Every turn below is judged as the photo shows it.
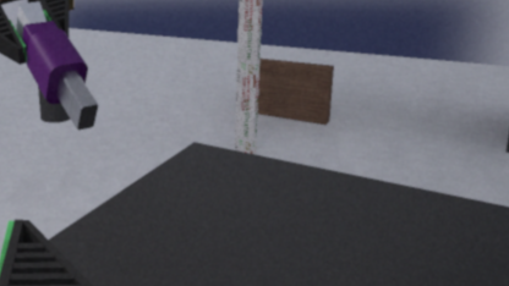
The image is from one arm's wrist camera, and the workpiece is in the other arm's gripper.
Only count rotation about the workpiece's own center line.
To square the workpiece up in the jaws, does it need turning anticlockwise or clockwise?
anticlockwise
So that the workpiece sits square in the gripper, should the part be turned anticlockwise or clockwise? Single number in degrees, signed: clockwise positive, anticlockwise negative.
-11
